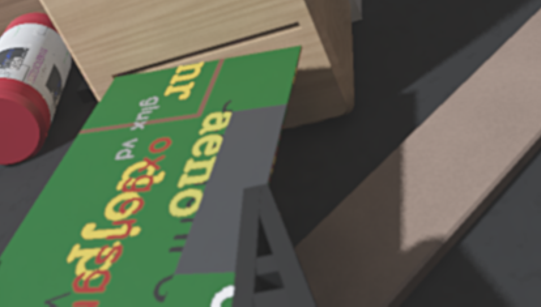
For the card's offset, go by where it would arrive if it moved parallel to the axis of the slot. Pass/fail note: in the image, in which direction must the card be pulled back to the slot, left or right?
Left
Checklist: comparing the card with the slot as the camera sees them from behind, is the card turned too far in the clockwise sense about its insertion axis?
Yes
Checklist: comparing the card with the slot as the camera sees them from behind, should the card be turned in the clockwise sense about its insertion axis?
No
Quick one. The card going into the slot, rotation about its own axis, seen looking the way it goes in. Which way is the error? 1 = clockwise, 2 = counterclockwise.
1
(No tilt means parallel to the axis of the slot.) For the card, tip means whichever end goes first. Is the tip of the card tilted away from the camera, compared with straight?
No
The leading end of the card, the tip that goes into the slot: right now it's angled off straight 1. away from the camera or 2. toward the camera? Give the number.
2
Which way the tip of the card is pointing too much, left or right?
It points too much to the right.
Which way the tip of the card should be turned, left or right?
It should be turned to the left.
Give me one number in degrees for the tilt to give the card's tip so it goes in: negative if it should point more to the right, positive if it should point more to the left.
+4°
